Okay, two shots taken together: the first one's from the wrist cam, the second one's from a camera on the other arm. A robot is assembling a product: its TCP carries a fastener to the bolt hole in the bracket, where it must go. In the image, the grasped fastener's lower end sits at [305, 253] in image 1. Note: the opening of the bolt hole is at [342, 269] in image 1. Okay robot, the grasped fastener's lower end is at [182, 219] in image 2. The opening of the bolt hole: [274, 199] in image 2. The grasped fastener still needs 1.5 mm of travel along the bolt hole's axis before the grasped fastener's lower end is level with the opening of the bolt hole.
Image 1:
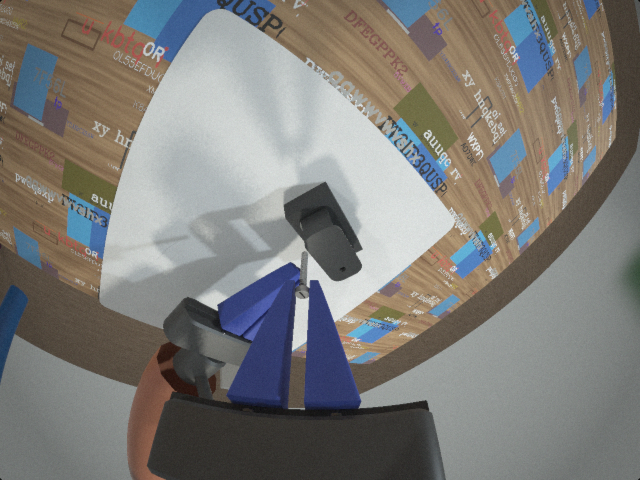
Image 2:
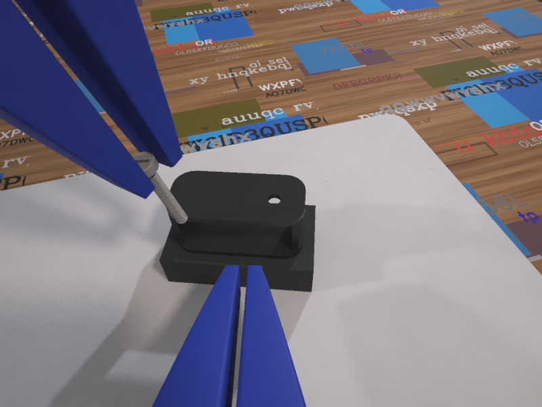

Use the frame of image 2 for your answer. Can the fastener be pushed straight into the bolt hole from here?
No. Tilt the fastener's back end 10° right and 7° farther from the camera, pivoting on its leading end. Move the fastener 40.5 mm right and 3.8 mm farther from the camera. Then push it straight in.
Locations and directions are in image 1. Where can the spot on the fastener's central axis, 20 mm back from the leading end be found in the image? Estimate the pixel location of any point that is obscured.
[303, 273]
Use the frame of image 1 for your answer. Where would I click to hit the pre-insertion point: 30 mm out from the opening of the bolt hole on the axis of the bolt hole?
[353, 298]
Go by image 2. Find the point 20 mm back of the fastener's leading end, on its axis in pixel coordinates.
[162, 192]
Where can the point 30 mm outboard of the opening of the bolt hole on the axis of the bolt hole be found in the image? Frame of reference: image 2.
[272, 146]
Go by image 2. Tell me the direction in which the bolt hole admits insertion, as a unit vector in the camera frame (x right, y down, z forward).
[0.03, 0.67, 0.74]
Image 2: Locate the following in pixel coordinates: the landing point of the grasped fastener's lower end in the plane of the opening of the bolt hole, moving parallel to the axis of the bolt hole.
[183, 221]
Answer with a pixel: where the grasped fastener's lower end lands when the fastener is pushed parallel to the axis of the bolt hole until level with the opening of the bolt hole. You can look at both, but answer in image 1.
[304, 251]
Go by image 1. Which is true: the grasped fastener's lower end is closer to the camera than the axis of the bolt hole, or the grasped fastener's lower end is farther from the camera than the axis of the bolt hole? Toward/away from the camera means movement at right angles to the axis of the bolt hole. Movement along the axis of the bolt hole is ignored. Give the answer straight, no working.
closer
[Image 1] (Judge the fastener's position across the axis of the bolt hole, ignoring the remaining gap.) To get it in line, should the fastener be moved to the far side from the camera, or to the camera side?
To the far side from the camera, 32.4 mm.
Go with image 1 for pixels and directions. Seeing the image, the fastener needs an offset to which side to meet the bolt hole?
The right
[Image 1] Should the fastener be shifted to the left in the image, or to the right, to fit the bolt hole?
It should be shifted to the right.
